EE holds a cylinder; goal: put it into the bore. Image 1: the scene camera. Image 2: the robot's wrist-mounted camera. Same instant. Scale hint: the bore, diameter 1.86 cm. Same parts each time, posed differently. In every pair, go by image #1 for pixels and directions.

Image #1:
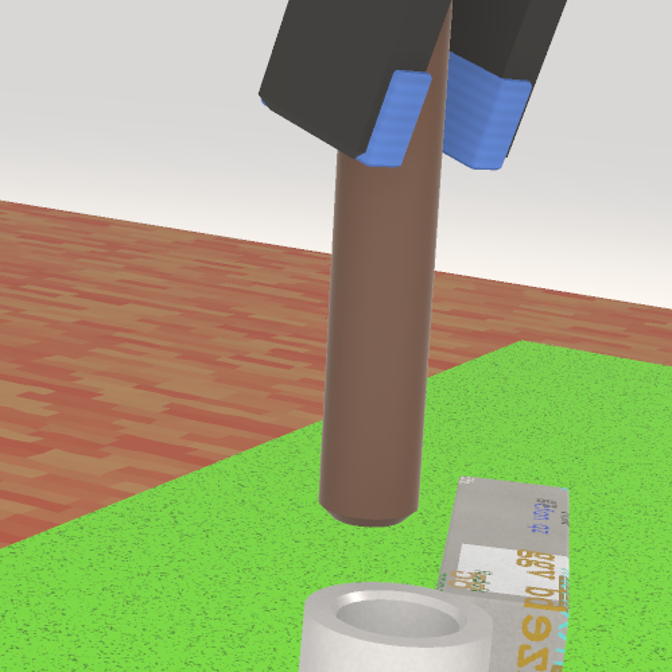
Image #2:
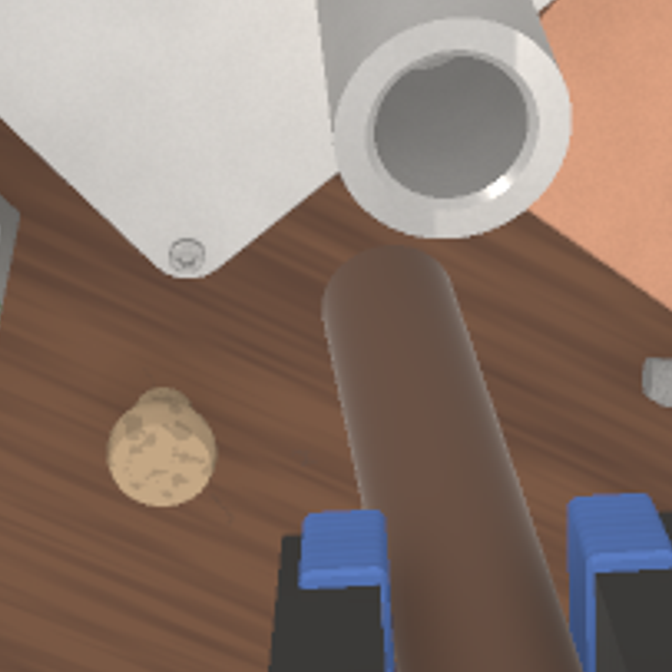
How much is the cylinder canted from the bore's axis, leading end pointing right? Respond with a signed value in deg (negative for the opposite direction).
2
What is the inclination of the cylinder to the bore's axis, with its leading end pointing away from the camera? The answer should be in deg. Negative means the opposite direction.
3
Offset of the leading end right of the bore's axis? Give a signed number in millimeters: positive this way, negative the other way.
-6.3
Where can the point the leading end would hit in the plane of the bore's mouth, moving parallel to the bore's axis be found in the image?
[361, 573]
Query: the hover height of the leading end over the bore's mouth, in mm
9.8 mm

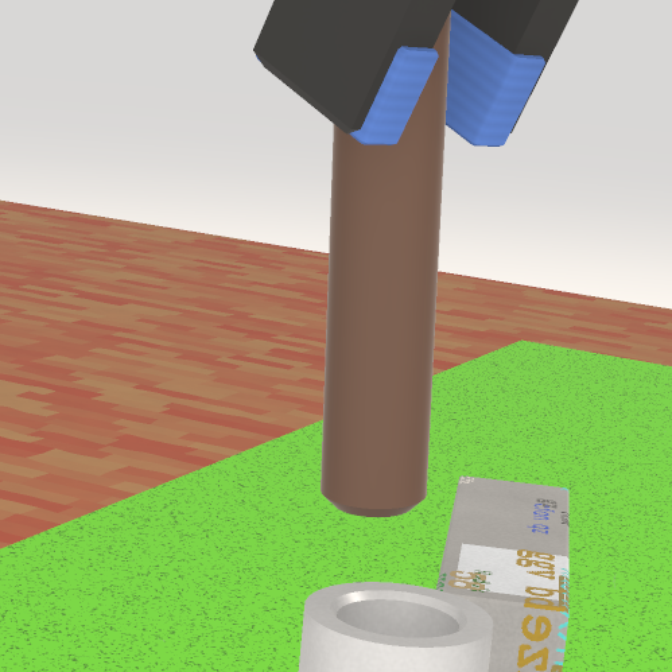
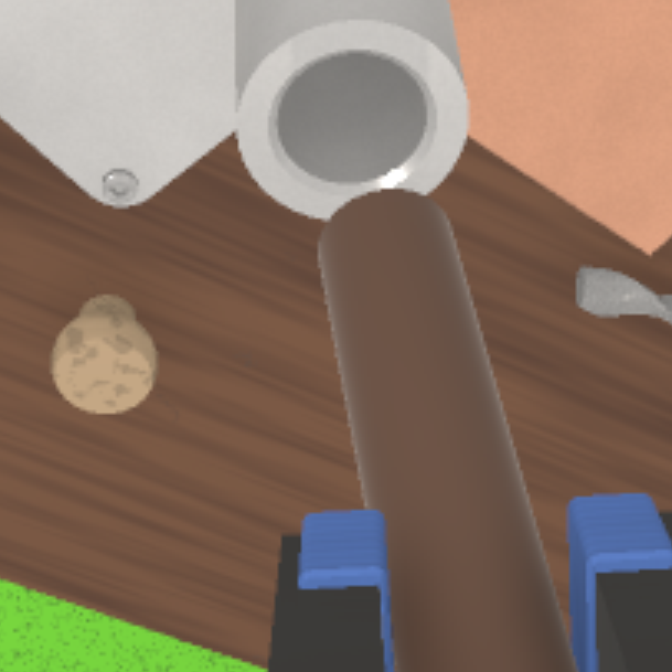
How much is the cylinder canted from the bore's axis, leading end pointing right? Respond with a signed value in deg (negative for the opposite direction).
3
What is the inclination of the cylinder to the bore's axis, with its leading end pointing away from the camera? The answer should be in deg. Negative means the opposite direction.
3
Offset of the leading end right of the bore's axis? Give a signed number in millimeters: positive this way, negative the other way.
-5.5
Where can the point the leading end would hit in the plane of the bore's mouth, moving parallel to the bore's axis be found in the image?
[362, 606]
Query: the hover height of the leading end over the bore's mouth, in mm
16.3 mm

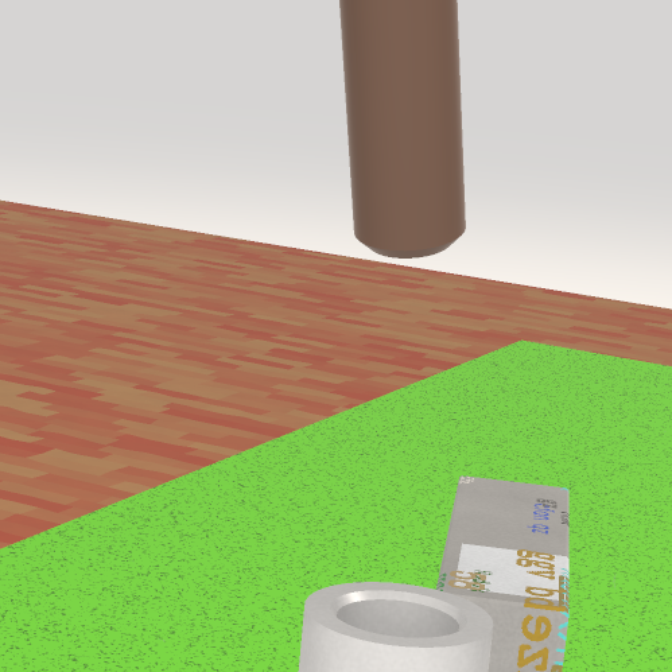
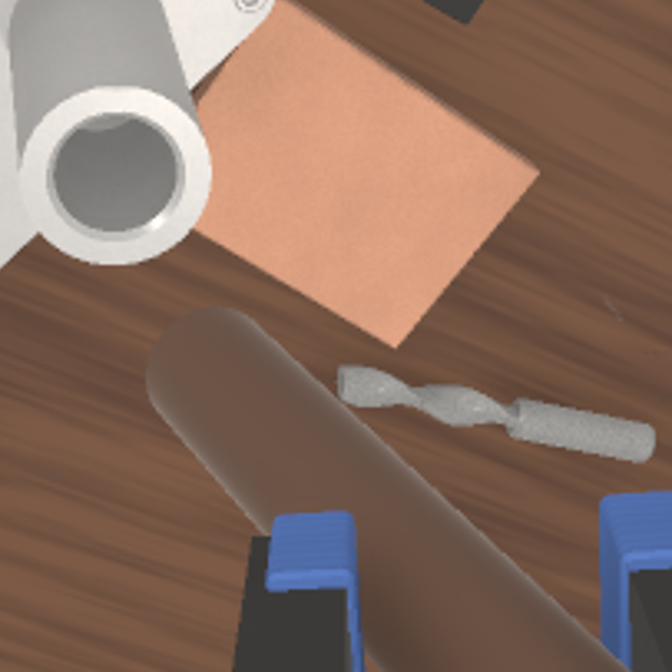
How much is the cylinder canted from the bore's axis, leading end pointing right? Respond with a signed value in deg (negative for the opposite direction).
8
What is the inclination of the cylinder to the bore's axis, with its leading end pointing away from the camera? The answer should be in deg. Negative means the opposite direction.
14
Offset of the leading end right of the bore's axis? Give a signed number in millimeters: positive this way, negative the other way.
-3.7
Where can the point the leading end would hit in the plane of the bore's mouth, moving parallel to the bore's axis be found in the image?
[373, 620]
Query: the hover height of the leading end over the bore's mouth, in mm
57.2 mm

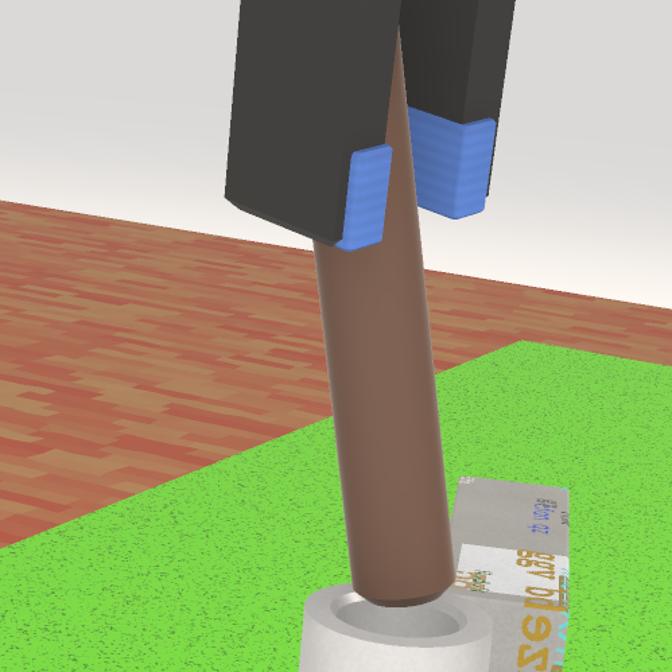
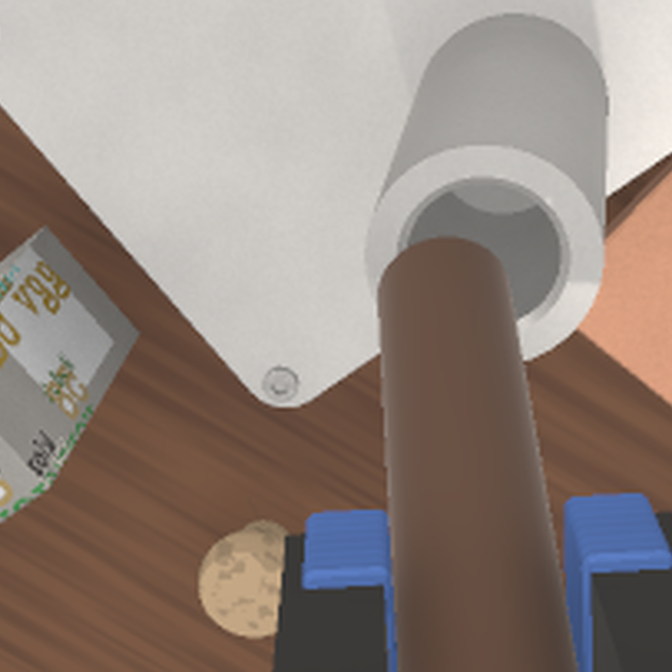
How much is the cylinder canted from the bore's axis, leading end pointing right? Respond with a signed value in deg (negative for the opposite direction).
11
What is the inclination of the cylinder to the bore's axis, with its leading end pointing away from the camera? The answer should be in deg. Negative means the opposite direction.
2
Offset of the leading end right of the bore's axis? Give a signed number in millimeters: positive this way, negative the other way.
0.7
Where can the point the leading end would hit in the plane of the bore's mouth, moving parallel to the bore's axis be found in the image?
[404, 602]
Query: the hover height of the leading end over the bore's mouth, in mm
1.3 mm

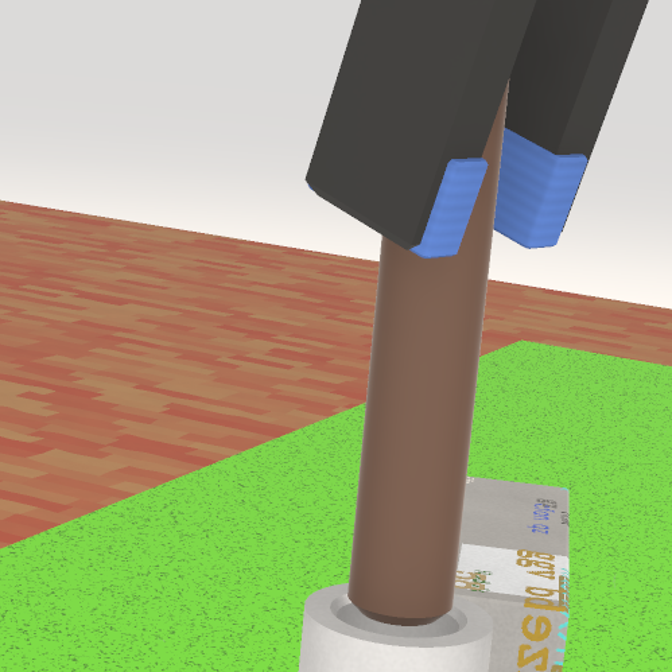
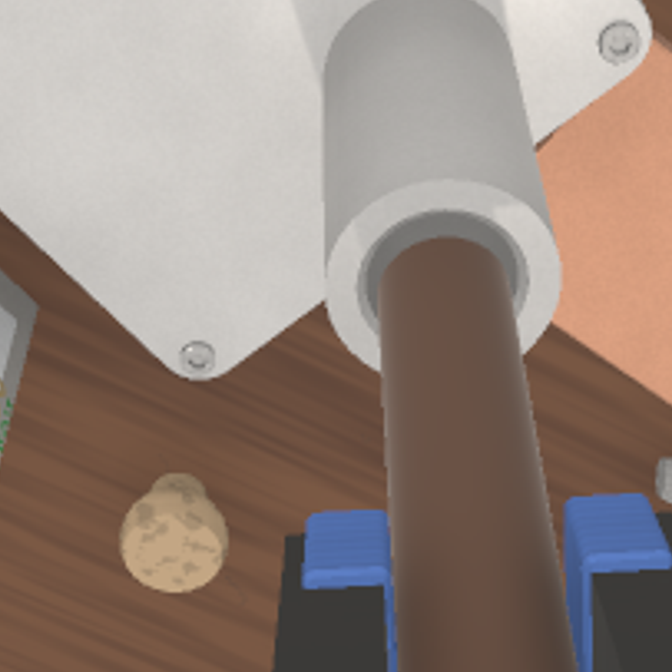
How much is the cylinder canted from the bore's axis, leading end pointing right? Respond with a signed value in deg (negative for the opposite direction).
0
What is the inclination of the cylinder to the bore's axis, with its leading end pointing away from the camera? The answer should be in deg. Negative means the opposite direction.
0
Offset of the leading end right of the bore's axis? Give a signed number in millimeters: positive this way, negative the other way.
0.0
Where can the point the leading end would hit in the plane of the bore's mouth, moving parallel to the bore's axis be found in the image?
[398, 613]
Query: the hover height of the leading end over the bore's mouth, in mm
0.1 mm
